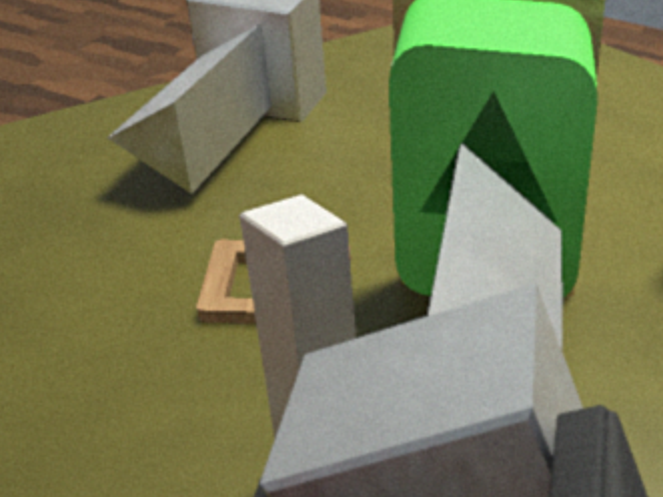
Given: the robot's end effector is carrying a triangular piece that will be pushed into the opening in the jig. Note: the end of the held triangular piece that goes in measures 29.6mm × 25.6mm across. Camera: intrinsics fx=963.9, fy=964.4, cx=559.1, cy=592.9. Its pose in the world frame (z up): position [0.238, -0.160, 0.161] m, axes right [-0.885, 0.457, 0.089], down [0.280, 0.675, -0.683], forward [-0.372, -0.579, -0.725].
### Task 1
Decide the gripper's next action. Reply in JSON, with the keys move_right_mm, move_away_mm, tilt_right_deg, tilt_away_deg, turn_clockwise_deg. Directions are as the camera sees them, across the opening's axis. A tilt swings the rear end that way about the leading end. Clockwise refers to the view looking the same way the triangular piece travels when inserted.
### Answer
{"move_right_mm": -0.3, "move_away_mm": 3.3, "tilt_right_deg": 1, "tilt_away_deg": 2, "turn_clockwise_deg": 23}
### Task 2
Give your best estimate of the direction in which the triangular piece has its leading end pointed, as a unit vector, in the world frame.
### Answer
[-0.46, -0.89, -0.03]
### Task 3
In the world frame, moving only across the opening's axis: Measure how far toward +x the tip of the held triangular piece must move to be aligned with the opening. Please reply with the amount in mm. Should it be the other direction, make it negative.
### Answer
0.3
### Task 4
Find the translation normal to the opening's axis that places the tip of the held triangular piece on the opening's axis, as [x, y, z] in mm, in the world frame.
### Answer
[0.3, -0.2, -3.3]
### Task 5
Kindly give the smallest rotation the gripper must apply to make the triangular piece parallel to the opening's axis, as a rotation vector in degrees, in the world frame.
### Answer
[-2, 1, 1]
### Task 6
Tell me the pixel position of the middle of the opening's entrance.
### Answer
[490, 177]
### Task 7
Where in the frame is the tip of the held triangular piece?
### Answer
[489, 216]
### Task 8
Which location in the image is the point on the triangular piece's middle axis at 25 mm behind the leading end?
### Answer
[483, 266]
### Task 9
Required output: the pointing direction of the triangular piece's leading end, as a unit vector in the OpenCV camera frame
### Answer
[0.00, -0.70, 0.71]
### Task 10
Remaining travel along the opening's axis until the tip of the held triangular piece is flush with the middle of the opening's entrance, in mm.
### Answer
28.0 mm
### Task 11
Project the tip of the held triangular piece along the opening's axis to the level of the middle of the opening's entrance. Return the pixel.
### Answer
[492, 165]
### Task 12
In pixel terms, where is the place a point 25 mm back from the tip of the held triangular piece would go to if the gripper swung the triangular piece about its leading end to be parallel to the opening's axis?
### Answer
[485, 270]
